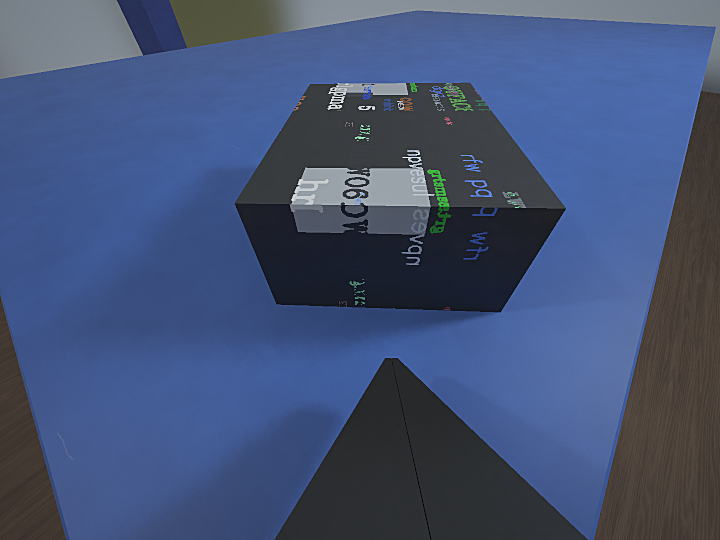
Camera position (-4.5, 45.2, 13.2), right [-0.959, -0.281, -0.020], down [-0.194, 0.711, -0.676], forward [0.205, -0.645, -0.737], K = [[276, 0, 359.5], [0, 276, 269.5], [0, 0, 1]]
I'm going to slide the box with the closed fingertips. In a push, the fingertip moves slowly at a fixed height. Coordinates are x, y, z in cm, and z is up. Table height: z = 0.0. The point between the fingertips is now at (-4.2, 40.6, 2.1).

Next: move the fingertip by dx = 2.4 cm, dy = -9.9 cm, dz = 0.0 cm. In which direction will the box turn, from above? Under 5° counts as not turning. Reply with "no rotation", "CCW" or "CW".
no rotation

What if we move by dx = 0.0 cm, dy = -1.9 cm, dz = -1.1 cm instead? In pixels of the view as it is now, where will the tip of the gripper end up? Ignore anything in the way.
(397, 344)

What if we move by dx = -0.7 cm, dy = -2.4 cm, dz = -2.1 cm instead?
(411, 347)

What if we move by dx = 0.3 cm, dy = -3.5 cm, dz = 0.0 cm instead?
(398, 303)
